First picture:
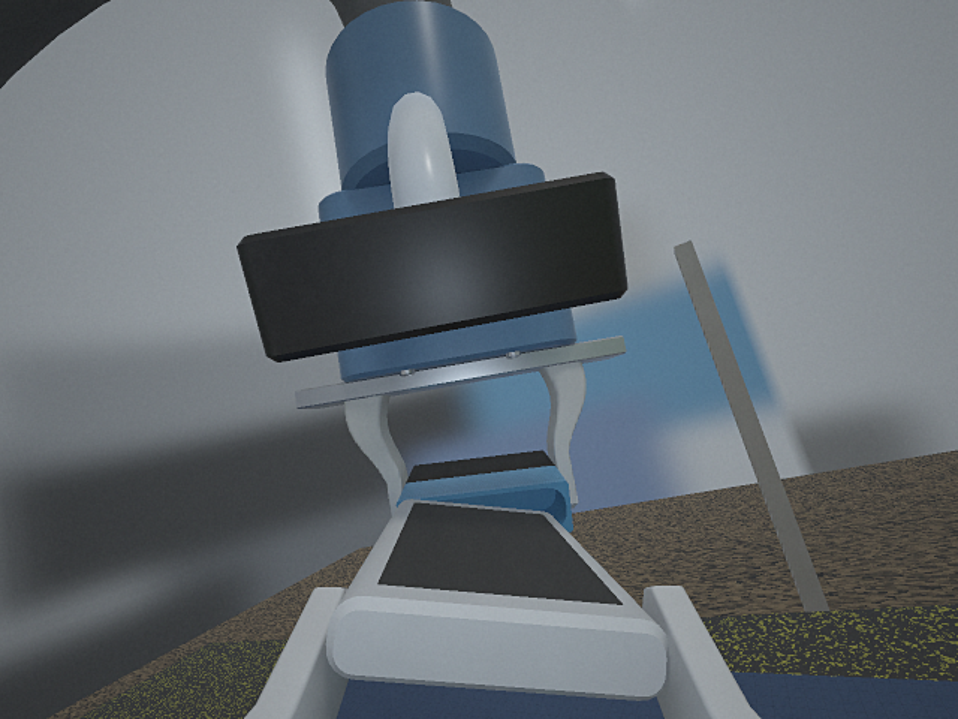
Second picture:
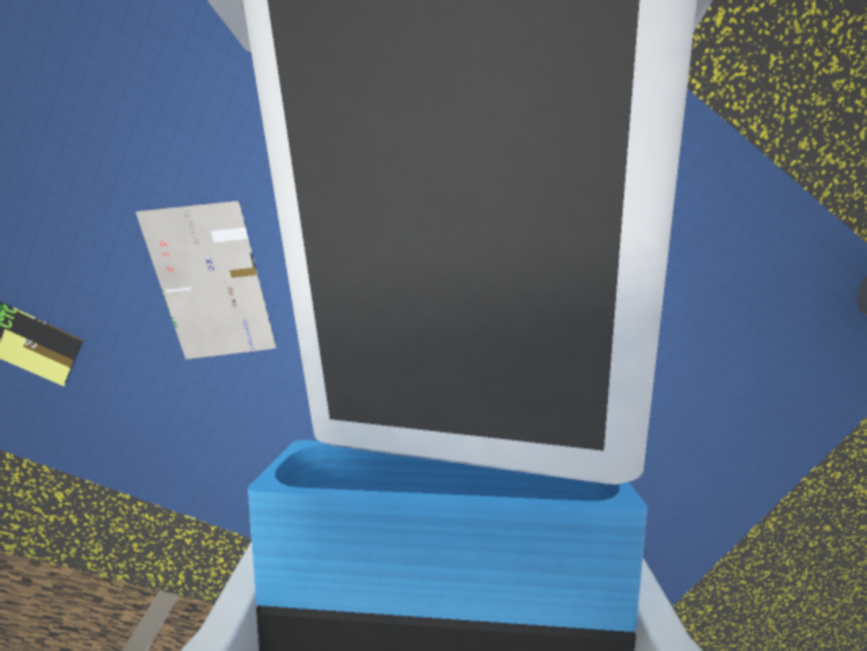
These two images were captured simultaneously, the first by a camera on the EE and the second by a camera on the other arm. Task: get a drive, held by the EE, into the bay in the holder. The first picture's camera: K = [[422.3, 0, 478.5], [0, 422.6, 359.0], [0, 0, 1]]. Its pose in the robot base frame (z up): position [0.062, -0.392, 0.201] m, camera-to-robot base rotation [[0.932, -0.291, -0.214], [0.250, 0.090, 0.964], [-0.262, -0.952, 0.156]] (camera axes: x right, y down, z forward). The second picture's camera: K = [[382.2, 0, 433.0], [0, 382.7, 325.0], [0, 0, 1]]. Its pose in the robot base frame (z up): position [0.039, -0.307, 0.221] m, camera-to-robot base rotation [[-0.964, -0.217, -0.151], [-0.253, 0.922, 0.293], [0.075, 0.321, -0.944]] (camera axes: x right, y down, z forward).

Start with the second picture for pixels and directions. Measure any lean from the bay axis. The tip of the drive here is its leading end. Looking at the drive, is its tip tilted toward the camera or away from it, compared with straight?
away
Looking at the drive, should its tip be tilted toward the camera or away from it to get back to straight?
toward
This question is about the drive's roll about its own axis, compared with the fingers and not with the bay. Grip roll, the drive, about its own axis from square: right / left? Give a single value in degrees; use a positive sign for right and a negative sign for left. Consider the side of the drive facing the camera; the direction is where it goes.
-7
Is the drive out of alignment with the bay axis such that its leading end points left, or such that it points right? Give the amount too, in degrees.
right, 3 degrees
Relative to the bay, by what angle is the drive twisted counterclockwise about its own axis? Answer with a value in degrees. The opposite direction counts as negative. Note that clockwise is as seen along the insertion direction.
-13
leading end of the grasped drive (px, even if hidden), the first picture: (476, 522)
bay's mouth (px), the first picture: (485, 516)
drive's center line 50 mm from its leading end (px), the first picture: (492, 603)
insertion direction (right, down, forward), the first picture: [-0.03, -0.03, 1.00]
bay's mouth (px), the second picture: (442, 469)
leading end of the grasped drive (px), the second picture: (462, 446)
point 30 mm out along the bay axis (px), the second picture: (444, 249)
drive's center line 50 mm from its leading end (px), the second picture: (444, 13)
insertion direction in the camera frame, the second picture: [0.00, 0.99, 0.14]
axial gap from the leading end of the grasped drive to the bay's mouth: 4 mm
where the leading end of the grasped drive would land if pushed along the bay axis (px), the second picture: (462, 470)
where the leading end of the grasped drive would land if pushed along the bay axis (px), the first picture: (475, 517)
